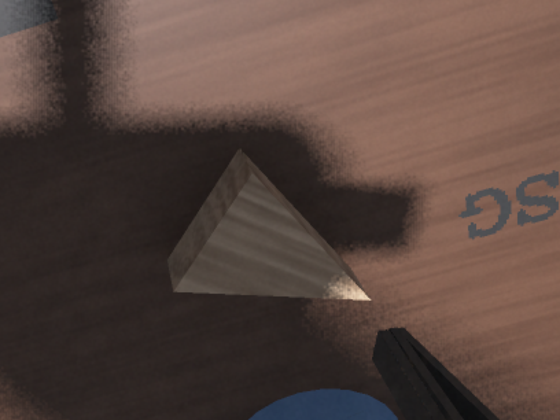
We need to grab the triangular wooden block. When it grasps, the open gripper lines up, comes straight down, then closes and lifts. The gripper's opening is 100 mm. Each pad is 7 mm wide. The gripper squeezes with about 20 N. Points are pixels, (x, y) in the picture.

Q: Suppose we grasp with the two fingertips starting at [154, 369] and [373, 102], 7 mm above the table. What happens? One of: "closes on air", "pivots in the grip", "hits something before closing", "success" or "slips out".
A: success
